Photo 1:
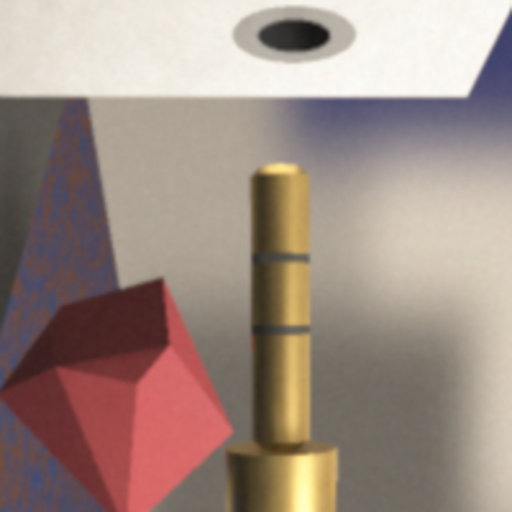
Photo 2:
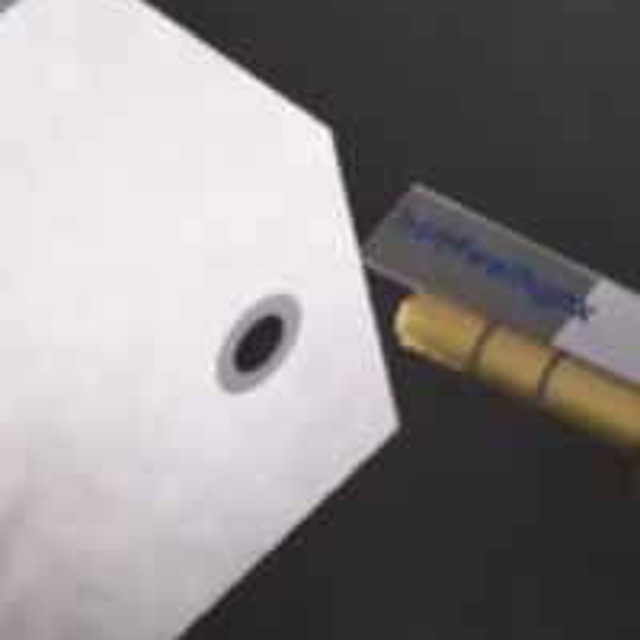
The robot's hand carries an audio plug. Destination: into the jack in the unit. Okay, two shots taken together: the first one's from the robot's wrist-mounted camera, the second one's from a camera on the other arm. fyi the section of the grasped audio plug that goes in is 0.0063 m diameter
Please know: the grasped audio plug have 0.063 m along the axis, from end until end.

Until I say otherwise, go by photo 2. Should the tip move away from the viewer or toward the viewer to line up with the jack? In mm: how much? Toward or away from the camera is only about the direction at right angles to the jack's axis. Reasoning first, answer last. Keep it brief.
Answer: Photo 2: tip at [410, 311], jack at [258, 343]
Photo 1: tip at [279, 167], jack at [294, 36]
Let g be the gap along the axis, d the offset away from photo 2's camera, and s the offset downward in photo 2
s ≈ -11.3 mm
In photo 2 it looks 9.9 mm out along the axis: 0.86 g + 0.52 d + 0.02 s = 9.9
In photo 1 it looks -1.5 mm across the axis (right is positive): -0.93 d - 0.37 s = -1.5
Solving: g = 8.1 mm, d = 6.1 mm
Final answer: Toward, 6.1 mm
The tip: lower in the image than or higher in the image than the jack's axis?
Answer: Higher
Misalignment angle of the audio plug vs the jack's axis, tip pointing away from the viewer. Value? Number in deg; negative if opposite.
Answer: -4
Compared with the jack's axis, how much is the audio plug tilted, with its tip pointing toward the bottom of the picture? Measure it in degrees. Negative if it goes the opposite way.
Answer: 9
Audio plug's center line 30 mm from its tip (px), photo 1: [280, 447]
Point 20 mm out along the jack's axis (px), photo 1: [294, 252]
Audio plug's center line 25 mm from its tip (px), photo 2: [626, 415]
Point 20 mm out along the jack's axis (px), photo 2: [407, 453]
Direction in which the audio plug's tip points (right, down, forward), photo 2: [-0.86, -0.44, 0.27]
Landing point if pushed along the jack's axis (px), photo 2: [351, 269]
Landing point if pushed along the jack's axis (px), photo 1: [279, 91]
